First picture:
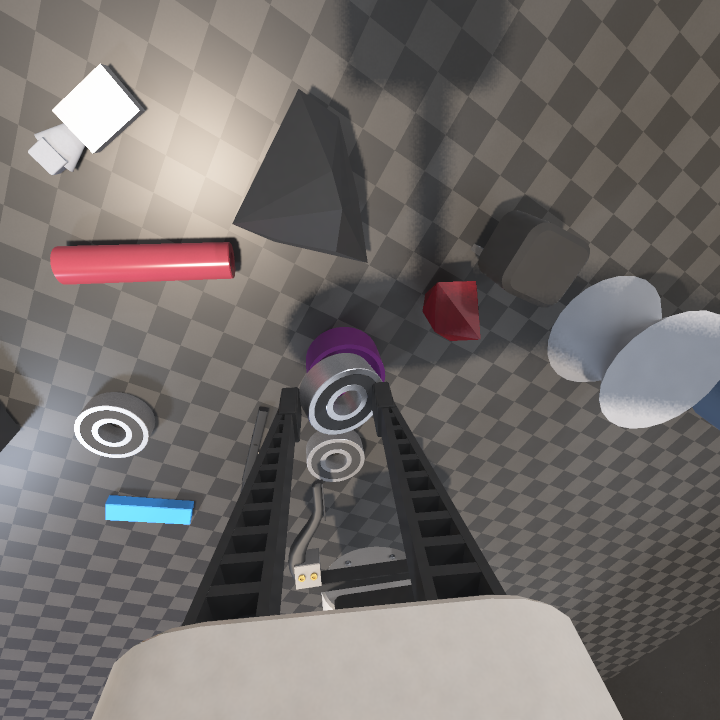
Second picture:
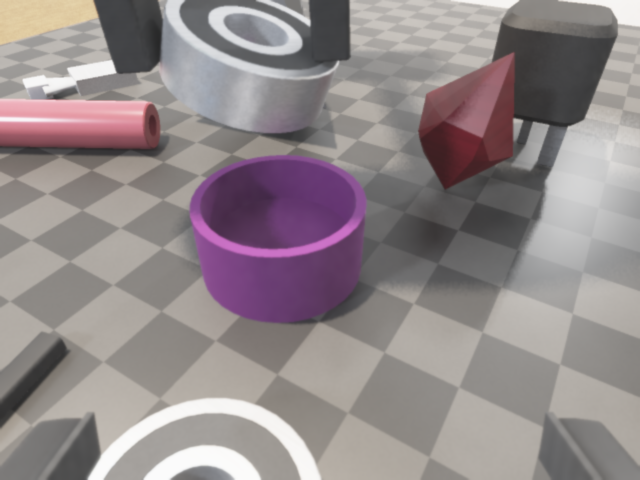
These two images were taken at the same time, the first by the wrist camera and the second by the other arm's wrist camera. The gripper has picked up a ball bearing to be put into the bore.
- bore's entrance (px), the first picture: (346, 379)
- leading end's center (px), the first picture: (336, 386)
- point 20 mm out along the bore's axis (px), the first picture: (350, 398)
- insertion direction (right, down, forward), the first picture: [-0.15, -0.50, 0.85]
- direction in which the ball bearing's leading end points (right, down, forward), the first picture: [-0.44, -0.54, 0.72]
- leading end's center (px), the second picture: (244, 83)
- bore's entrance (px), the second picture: (278, 198)
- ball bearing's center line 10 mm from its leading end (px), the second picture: (252, 46)
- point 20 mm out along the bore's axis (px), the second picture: (274, 132)
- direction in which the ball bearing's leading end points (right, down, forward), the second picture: [-0.31, 0.67, 0.68]
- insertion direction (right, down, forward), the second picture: [-0.01, 0.77, 0.64]
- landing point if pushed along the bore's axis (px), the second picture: (253, 172)
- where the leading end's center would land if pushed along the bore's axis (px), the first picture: (331, 361)
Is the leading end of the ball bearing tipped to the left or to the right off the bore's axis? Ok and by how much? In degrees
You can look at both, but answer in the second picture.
left, 17°
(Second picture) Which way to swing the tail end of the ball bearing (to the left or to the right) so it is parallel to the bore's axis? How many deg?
left, 17°
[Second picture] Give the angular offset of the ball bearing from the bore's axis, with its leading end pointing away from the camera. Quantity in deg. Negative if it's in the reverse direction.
+8
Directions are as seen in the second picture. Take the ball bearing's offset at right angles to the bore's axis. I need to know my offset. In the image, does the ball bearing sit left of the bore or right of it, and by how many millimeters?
Left of it, 6.6 mm
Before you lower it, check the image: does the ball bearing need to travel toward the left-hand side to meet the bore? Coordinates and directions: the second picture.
No
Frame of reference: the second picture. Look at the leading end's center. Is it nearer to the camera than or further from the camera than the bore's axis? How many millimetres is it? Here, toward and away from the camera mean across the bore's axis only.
further, 14.7 mm
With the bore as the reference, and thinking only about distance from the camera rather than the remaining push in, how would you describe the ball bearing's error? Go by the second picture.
Further from the camera than the target
